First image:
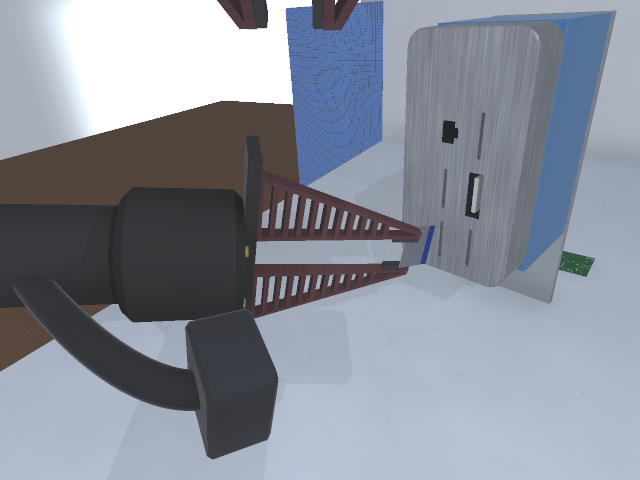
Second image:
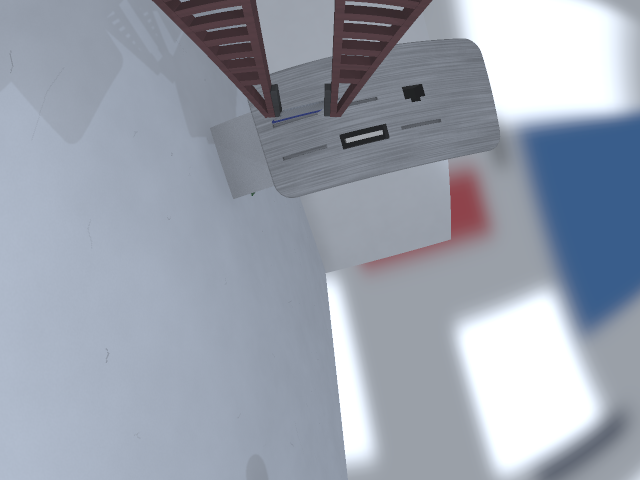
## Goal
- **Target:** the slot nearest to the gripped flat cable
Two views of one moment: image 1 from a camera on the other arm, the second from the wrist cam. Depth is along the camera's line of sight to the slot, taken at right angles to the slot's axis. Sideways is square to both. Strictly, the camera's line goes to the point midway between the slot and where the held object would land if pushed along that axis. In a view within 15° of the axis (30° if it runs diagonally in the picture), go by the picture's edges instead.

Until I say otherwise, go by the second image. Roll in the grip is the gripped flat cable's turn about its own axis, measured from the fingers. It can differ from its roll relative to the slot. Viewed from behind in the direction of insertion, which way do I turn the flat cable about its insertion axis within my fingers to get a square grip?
Clockwise
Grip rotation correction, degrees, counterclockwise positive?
-17°
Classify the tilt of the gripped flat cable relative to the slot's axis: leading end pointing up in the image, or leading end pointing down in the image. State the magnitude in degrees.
down, 5°
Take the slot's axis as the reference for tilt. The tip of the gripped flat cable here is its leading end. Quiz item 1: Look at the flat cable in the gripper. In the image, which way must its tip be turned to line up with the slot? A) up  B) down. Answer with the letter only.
A
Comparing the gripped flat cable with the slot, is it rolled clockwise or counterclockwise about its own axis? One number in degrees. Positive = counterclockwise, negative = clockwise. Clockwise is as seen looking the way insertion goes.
-1
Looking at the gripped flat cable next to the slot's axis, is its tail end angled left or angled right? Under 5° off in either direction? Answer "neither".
right
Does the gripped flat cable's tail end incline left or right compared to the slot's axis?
right
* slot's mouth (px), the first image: (440, 239)
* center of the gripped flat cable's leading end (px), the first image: (432, 244)
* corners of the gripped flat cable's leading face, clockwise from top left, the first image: (436, 225), (438, 225), (428, 263), (427, 262)
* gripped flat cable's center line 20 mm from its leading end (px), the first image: (415, 246)
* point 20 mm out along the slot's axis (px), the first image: (422, 252)
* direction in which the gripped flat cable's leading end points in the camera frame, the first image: [0.68, -0.05, 0.74]
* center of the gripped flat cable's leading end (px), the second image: (293, 118)
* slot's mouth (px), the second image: (294, 119)
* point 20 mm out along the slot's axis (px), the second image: (290, 116)
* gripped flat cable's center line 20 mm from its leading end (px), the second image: (304, 110)
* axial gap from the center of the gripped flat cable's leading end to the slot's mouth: 8.4 mm
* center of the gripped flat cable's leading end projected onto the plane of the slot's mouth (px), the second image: (295, 119)
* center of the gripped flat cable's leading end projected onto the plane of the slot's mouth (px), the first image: (440, 239)
